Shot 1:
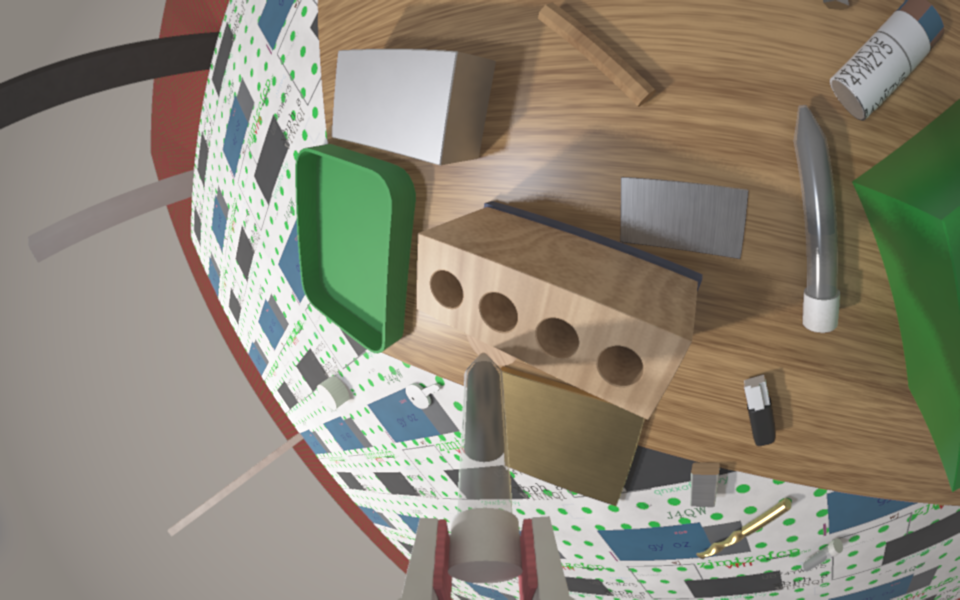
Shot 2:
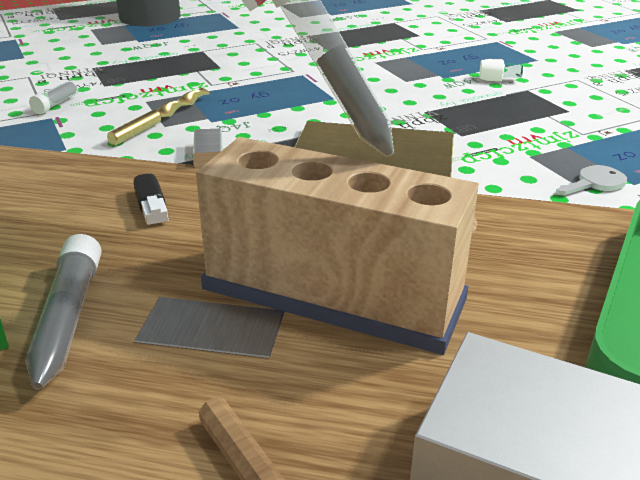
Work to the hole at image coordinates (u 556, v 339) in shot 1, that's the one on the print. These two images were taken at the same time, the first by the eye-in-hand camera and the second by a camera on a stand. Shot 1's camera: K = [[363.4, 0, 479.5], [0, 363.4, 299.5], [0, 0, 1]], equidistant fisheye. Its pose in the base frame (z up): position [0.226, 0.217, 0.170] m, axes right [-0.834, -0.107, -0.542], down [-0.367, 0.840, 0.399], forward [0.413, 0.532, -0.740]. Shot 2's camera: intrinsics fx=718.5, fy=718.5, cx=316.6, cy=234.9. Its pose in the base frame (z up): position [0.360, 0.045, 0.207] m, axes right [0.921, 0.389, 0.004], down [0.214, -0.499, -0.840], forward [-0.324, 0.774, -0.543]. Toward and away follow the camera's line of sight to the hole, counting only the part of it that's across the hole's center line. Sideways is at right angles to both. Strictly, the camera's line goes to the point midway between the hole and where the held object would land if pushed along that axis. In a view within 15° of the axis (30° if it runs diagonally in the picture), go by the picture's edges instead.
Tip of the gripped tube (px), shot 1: (483, 356)
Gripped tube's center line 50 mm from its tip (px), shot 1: (484, 446)
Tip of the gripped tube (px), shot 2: (390, 154)
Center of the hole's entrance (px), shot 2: (311, 170)
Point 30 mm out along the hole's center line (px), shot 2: (311, 104)
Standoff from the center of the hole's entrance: 2.9 mm
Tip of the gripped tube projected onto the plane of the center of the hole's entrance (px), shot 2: (389, 160)
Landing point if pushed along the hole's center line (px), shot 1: (487, 352)

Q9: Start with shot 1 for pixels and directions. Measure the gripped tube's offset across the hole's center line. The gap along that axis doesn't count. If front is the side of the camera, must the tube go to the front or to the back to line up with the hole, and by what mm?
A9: To the front, 31.4 mm.

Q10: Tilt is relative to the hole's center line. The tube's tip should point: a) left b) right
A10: b

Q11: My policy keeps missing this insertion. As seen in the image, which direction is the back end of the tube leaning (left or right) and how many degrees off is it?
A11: Right, 27 degrees

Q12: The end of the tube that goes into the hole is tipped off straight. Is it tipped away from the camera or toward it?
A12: away

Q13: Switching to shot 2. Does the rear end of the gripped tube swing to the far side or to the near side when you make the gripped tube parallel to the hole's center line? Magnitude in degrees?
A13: Near side, 7 degrees

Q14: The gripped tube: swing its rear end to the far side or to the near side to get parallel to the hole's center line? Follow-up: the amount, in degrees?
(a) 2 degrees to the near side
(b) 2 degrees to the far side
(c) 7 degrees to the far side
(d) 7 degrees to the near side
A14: d
